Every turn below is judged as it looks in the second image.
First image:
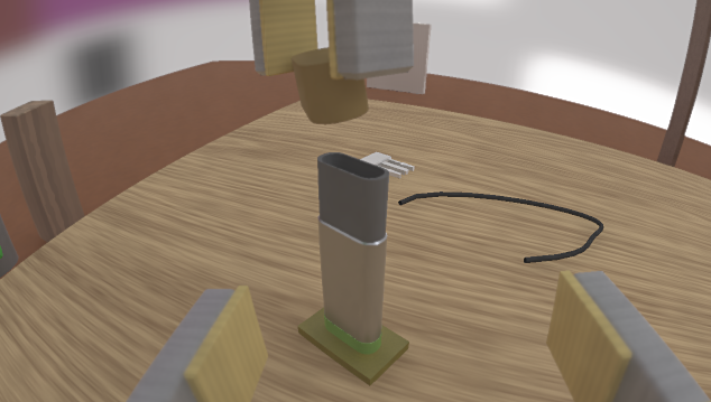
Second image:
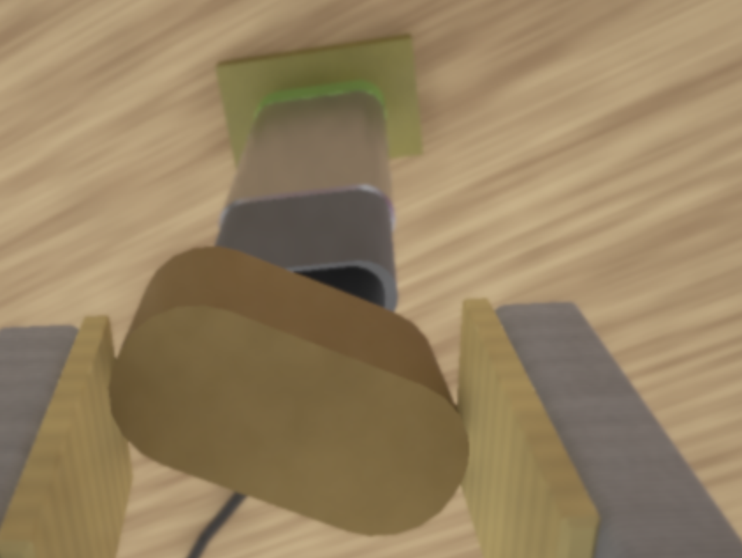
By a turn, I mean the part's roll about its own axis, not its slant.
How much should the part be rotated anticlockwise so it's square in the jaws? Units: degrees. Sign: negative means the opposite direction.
+25

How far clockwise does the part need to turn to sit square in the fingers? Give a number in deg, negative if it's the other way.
-25
